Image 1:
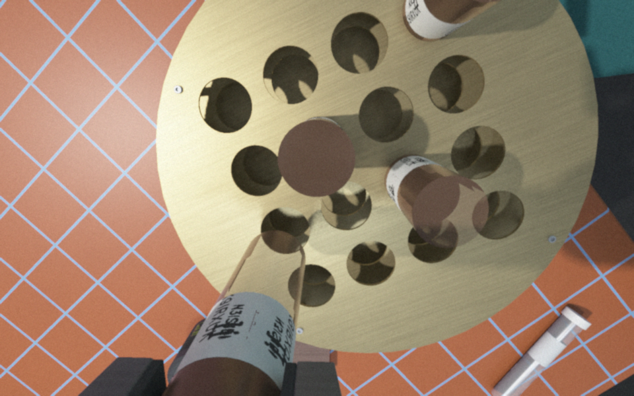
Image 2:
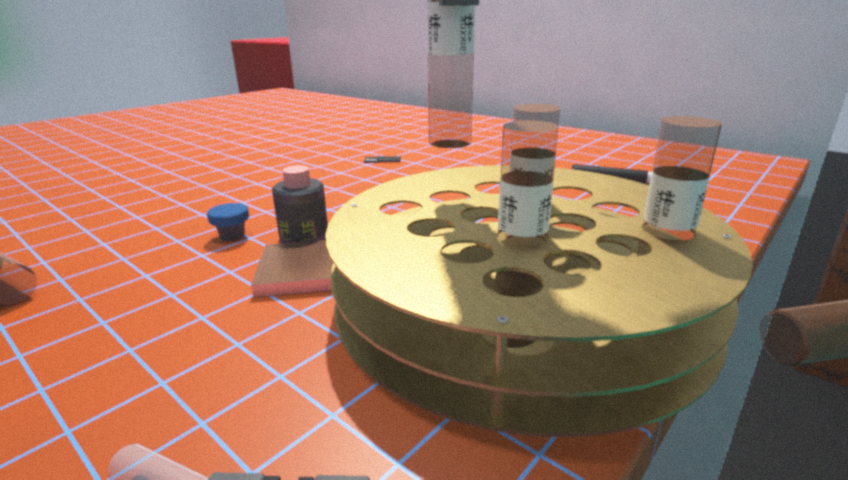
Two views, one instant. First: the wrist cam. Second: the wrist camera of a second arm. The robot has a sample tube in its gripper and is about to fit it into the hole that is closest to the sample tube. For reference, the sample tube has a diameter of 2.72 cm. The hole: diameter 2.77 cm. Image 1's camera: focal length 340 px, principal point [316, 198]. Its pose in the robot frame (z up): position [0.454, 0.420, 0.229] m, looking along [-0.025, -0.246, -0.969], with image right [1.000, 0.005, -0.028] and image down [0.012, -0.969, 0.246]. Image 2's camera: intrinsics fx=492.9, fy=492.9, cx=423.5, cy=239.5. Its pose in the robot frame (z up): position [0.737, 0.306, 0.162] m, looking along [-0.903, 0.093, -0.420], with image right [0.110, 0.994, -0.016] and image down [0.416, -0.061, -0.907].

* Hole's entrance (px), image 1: [285, 231]
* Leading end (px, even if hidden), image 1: [276, 257]
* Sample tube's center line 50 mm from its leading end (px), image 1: [253, 324]
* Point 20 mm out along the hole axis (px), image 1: [280, 244]
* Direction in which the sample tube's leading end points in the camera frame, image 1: [0.02, -0.25, 0.97]
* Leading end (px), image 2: [450, 144]
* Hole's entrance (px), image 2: [449, 197]
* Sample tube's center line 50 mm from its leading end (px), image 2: [450, 60]
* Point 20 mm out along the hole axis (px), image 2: [450, 167]
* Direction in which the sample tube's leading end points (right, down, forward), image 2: [0.02, 0.91, 0.42]
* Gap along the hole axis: 35 mm
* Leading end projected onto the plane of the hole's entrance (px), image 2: [449, 197]
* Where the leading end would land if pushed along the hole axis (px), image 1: [285, 231]
